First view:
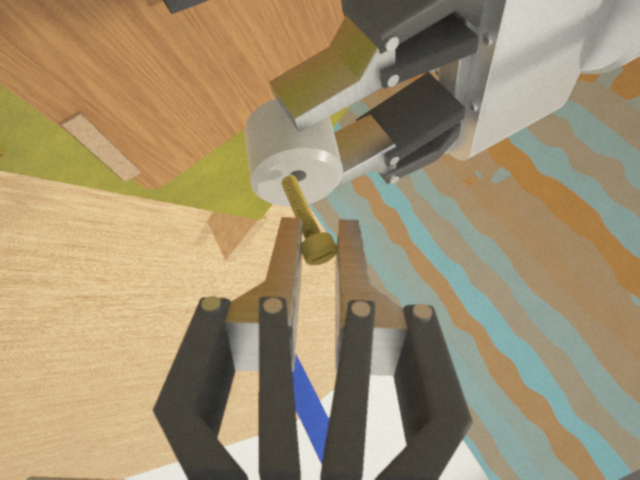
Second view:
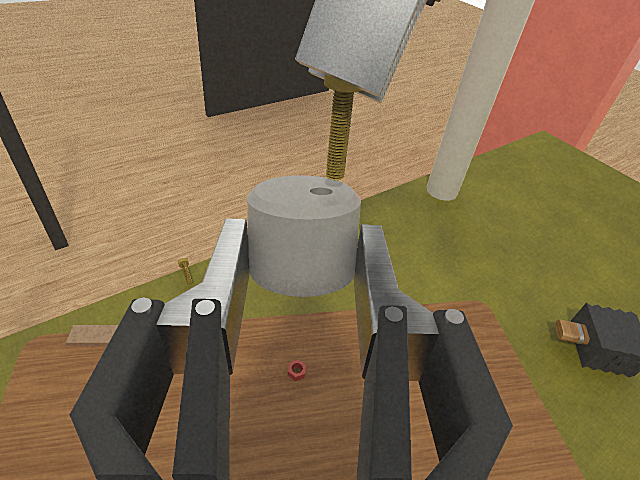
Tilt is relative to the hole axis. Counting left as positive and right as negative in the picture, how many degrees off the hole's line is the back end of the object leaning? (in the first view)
-11°

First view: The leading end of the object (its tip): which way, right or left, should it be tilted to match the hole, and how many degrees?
Right, 11°

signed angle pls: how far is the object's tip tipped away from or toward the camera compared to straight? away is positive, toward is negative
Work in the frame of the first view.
+3°

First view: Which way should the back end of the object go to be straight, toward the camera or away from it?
Away from the camera, by 3°.

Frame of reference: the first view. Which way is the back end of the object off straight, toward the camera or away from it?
Toward the camera, by 3°.

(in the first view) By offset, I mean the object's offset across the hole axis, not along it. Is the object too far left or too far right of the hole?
left

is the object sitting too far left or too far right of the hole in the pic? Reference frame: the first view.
too far left

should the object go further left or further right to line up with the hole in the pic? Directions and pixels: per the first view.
further right

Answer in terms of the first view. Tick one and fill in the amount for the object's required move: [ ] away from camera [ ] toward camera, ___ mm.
Away from camera, 3.8 mm

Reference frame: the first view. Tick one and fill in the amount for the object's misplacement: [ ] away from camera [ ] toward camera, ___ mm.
Toward camera, 3.8 mm
